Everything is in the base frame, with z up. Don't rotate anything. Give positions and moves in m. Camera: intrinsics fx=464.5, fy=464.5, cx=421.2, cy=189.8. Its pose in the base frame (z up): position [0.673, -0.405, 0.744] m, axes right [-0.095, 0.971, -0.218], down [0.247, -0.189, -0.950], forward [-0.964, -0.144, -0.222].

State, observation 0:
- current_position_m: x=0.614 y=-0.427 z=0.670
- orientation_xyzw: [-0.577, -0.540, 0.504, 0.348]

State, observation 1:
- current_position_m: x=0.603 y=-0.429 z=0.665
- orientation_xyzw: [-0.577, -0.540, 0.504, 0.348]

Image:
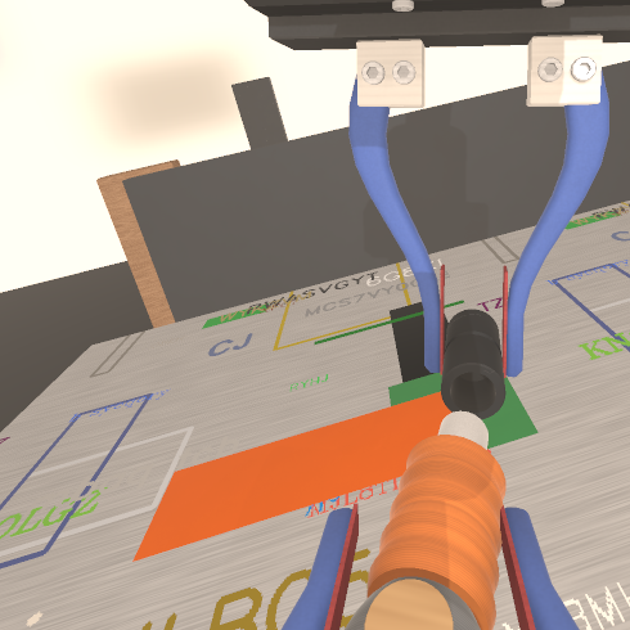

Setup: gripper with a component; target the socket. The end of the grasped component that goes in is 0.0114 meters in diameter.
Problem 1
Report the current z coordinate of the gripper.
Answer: 0.665 m
